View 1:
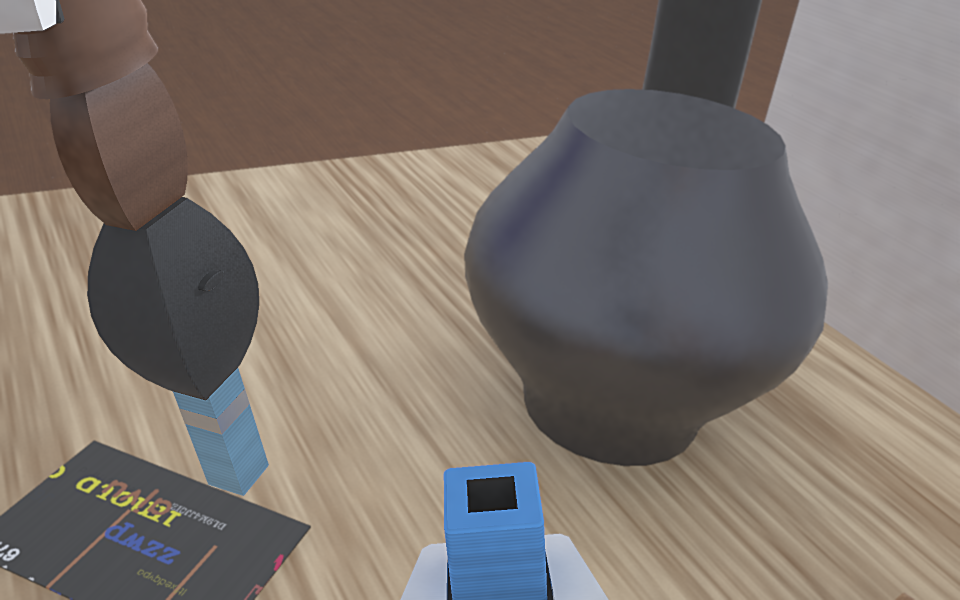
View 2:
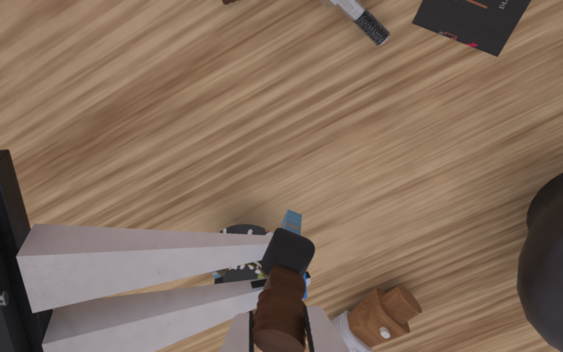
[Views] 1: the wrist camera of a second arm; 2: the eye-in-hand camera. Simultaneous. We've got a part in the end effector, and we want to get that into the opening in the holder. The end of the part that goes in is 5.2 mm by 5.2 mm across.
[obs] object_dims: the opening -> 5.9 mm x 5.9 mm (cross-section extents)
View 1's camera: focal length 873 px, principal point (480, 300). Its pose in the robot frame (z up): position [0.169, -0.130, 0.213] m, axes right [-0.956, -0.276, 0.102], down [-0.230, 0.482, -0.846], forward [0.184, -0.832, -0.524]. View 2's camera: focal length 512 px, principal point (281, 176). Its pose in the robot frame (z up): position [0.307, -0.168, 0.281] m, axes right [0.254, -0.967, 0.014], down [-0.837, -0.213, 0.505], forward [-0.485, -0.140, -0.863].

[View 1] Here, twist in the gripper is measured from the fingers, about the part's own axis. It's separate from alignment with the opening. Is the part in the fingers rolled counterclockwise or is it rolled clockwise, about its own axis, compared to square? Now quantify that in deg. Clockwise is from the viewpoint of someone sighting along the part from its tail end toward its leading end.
clockwise, 27°
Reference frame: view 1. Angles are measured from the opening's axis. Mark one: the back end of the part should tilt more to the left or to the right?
right
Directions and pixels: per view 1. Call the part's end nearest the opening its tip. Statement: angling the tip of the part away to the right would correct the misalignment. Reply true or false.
false
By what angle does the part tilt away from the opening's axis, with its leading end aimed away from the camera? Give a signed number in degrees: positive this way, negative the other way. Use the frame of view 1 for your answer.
7
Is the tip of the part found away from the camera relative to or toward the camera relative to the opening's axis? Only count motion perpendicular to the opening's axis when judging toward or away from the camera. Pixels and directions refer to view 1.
away
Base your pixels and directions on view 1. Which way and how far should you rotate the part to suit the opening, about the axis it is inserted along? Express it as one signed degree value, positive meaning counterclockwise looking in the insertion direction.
+27°
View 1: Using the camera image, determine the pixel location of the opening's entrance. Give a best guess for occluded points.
(491, 494)
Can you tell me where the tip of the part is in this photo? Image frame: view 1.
(239, 476)
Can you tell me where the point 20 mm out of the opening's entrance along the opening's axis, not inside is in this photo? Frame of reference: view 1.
(480, 355)
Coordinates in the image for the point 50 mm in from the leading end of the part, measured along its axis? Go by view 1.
(102, 82)
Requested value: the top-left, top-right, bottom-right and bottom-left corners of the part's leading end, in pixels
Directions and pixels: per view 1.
(234, 455), (269, 466), (244, 497), (208, 485)
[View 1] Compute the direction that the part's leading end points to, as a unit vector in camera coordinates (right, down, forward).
[0.08, 0.81, 0.59]
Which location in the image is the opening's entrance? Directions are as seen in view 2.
(290, 287)
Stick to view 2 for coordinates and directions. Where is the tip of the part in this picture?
(292, 218)
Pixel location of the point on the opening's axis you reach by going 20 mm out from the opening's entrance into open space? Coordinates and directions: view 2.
(295, 320)
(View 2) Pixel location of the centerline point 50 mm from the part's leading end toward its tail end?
(282, 301)
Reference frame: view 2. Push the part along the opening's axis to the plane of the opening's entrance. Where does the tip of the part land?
(291, 212)
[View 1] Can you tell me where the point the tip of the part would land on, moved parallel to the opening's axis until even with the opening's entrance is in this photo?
(246, 502)
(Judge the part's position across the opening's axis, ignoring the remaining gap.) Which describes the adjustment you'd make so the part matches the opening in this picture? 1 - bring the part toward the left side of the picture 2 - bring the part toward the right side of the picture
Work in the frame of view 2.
1
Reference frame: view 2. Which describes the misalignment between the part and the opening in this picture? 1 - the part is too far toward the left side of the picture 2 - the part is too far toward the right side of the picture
2
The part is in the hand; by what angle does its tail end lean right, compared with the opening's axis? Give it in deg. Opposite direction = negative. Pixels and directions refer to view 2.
-7
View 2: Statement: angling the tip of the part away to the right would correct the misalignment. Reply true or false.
false
